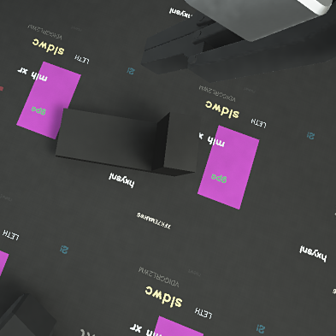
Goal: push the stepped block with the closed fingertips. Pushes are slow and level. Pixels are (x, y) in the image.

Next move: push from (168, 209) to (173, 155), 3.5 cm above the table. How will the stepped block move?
It slides, and turns counterclockwise by about 20° (seen from above).
